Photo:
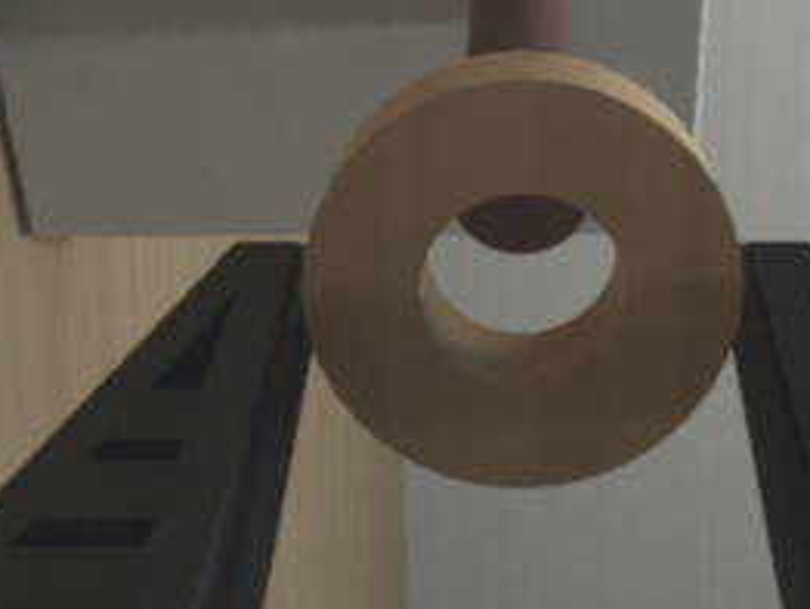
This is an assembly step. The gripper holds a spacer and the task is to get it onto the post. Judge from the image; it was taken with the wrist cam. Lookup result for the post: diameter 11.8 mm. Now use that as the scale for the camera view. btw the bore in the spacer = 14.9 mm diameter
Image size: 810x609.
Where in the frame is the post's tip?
(521,198)
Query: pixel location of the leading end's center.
(521,245)
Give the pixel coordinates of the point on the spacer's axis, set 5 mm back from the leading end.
(522,276)
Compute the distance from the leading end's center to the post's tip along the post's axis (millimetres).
8.1 mm
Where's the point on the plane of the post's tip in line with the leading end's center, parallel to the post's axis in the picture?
(521,185)
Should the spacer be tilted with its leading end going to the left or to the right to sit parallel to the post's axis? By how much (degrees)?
right, 0.4°
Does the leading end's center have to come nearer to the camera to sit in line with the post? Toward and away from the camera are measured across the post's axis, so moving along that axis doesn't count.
no
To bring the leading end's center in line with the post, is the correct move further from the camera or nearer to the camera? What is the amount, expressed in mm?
further, 1.4 mm
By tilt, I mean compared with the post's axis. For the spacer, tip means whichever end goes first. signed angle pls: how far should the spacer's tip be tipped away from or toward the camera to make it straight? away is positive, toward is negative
-11.8°
